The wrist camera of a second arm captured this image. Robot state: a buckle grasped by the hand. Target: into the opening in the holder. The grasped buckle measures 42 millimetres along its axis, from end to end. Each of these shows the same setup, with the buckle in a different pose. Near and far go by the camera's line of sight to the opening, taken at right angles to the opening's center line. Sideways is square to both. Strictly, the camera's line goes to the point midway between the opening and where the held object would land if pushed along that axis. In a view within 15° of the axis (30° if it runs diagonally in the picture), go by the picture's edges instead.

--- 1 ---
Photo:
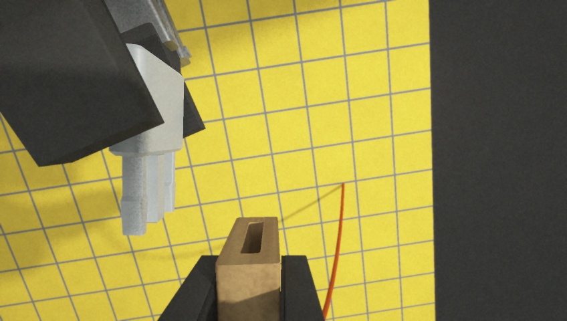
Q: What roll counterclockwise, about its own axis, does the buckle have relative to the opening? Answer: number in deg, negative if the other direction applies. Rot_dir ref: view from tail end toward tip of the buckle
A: 1
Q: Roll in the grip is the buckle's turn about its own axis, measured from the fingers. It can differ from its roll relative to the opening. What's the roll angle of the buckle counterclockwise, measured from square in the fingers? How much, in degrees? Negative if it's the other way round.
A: 0
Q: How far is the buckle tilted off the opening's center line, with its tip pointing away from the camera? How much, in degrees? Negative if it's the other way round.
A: 2
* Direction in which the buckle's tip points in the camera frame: [-0.07, 0.99, 0.10]

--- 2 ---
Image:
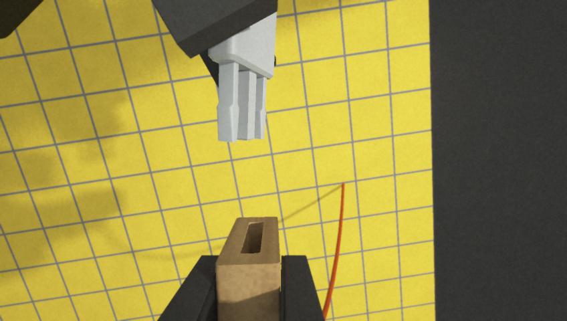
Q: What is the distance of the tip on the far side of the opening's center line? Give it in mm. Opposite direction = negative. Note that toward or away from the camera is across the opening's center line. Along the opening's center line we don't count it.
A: 2.6
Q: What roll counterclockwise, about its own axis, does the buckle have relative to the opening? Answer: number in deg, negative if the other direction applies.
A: -23
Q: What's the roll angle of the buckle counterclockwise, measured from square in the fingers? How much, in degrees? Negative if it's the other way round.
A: -22
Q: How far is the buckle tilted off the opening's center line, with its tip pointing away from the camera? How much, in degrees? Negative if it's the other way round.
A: 5
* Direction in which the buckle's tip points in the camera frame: [-0.06, 0.98, 0.17]

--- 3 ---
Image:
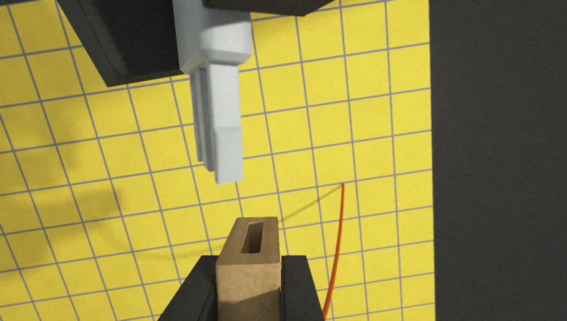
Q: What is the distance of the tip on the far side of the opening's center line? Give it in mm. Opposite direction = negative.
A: -15.9
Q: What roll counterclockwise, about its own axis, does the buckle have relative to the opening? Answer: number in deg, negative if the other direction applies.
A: 28
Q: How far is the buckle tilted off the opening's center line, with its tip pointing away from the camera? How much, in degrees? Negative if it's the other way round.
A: 10
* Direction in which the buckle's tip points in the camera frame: [-0.01, 0.97, 0.26]

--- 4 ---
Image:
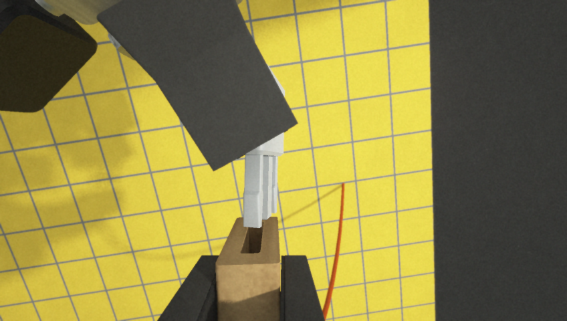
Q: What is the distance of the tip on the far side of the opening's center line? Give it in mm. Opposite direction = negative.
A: 1.9
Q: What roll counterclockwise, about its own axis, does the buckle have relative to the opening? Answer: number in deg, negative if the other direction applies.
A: -15
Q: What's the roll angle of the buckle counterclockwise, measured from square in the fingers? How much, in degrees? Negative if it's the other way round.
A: -15
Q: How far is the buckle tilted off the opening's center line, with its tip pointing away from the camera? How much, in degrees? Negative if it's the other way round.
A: -5
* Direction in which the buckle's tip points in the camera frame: [-0.02, 1.00, 0.00]

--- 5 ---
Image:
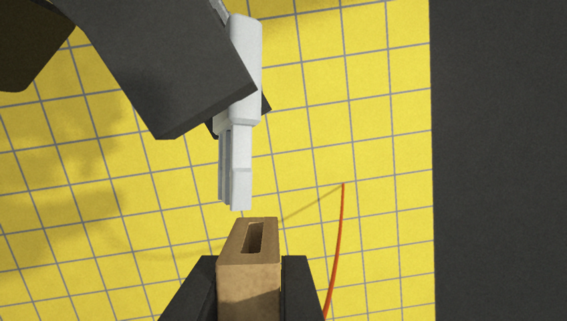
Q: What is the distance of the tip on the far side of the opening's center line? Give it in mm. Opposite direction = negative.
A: -5.3
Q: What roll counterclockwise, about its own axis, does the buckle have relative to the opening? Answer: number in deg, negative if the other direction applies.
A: 23
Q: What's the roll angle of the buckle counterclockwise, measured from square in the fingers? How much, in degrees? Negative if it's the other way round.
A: 28
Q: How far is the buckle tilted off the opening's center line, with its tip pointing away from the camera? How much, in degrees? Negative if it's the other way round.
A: -6
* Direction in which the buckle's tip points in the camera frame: [-0.01, 1.00, -0.02]

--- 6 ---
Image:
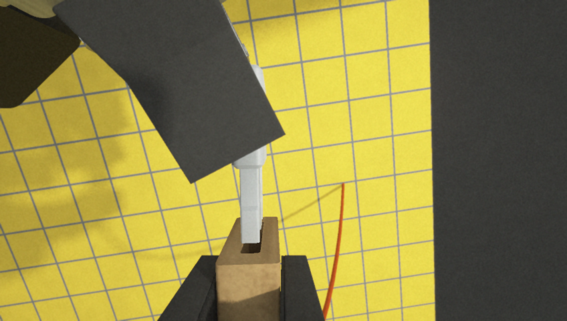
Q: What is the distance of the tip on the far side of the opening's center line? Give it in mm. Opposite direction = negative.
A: 0.0
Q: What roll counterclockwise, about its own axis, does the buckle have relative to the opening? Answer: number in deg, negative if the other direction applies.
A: 0
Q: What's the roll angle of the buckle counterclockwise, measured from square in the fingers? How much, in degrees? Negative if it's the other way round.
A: 0
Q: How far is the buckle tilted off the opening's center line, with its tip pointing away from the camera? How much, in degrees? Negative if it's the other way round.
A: 0
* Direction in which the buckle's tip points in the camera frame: [0.01, 1.00, 0.09]

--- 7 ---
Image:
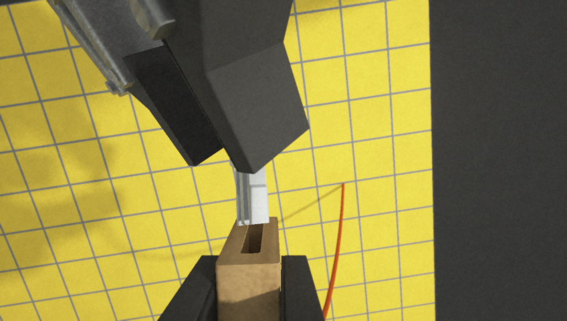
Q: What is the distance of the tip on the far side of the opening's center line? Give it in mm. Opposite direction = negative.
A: -3.2
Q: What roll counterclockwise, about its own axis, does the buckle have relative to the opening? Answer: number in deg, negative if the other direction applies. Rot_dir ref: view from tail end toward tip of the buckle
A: 20
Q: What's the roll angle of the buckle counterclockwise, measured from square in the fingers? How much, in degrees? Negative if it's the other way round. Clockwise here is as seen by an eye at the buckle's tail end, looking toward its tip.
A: -21
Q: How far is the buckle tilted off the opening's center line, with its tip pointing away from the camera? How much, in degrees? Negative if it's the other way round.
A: -21
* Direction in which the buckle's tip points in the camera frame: [0.10, 0.96, -0.27]

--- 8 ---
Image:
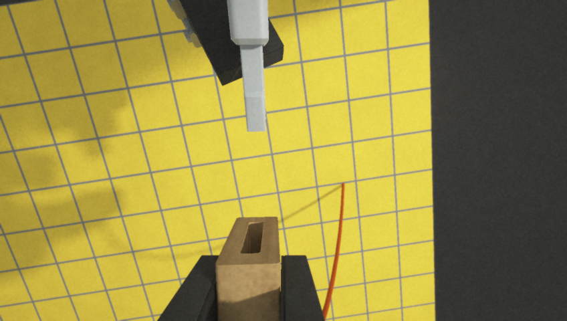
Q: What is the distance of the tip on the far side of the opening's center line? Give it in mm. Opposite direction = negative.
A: 0.8
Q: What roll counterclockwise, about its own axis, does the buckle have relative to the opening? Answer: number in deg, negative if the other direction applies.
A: 1
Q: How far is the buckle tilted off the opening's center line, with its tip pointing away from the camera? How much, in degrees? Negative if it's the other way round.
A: 21
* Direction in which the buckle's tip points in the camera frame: [0.01, 0.90, 0.45]
